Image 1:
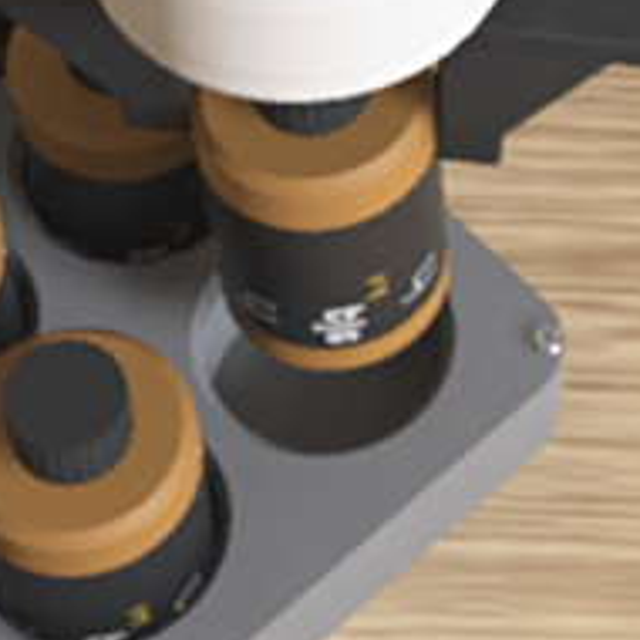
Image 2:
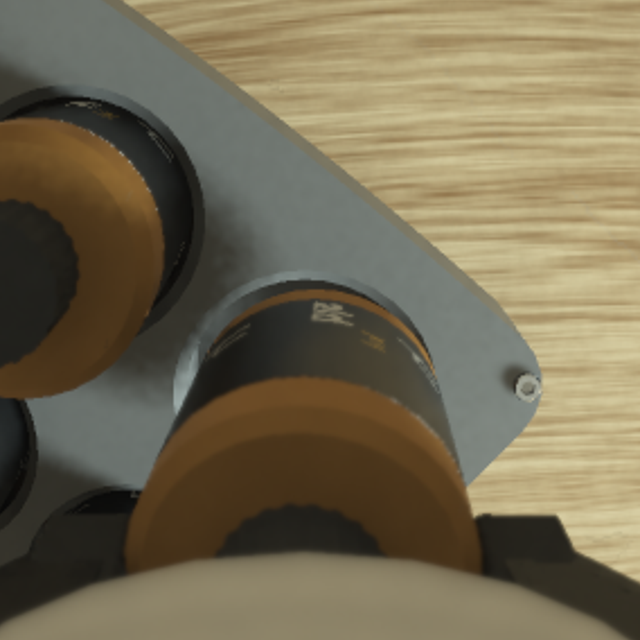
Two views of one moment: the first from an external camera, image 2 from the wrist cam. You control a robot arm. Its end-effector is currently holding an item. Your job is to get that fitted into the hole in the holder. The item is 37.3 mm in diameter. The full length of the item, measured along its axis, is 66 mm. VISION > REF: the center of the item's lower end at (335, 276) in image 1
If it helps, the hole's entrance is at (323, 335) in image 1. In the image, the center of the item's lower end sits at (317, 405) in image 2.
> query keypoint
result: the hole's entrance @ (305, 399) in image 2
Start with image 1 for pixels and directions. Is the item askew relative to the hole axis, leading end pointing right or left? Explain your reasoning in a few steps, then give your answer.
Leading end at (335, 276)
30 mm back along its center line: (323, 174)
If it were straight, that would be at (330, 180)
The difference has a component of 6.6 px left
At about 6.41 px/mm, that's 6.6 / 6.41 = 1.0 mm
Its back end leans asin(1.0 / 30) = 2° that way, so its leading end points right
So: right
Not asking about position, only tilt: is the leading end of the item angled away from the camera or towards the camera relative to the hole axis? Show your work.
If it were straight, the item would be seen about 30° from end-on
It's seen about 32° from end-on
Its back end leans 32 - 30 = 2° away from the camera, so its leading end points towards the camera
So: towards
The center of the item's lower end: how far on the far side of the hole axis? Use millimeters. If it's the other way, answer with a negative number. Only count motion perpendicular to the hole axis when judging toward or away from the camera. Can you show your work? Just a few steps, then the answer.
Image 1: leading end at (335, 276), hole at (323, 335)
Image 2: leading end at (317, 405), hole at (305, 399)
Let g be the gap along the axis, d the offset away from image 1's camera, and s the offset to the right in image 1
s ≈ 2.6 mm
In image 1 it looks 9.5 mm out along the axis: 0.48 g + 0.88 d = 9.5
In image 2 it looks 1.0 mm out along the axis: 0.36 g - 0.91 d - 0.2 s = 1.0
Solving: g = 13.2 mm, d = 3.6 mm
So: 3.6
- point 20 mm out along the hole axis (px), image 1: (319, 276)
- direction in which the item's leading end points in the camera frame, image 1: [-0.02, 0.64, 0.77]
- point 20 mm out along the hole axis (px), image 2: (305, 448)
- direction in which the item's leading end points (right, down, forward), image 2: [0.04, -0.48, 0.88]
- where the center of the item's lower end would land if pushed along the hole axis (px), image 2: (316, 376)
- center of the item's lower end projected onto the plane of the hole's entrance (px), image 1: (338, 315)
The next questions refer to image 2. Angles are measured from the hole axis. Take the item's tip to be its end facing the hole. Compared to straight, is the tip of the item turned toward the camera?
No
